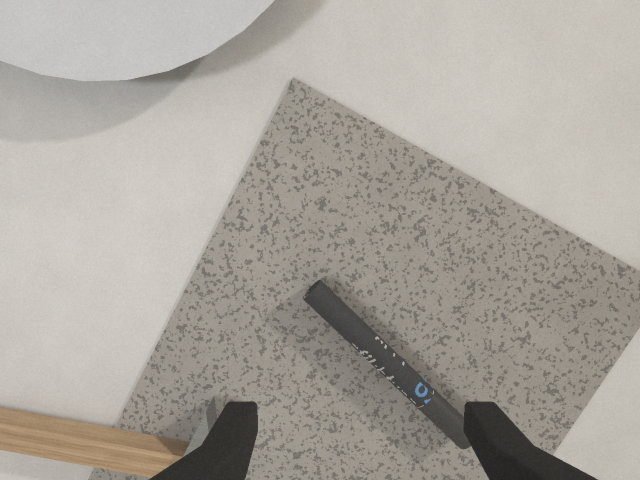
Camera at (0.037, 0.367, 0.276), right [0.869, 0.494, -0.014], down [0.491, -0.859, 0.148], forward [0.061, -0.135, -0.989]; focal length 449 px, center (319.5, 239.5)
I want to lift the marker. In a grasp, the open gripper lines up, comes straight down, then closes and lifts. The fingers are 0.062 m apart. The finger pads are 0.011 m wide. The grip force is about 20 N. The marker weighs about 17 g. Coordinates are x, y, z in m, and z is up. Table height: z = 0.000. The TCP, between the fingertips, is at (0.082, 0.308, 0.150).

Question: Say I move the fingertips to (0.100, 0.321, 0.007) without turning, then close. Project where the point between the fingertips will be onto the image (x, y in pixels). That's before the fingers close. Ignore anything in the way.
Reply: (379, 289)

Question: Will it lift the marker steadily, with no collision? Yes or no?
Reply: No

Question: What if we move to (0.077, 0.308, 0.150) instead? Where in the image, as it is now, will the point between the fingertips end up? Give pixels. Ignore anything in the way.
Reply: (348, 411)

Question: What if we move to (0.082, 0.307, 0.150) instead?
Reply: (357, 423)
